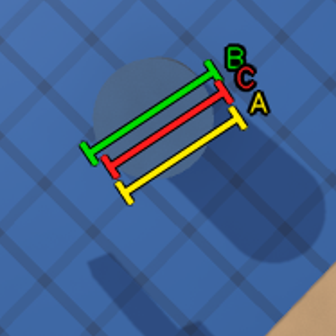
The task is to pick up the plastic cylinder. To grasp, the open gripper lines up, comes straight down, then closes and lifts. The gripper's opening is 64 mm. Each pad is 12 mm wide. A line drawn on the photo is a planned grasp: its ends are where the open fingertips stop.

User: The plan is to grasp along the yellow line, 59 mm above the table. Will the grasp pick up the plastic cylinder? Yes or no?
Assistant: No
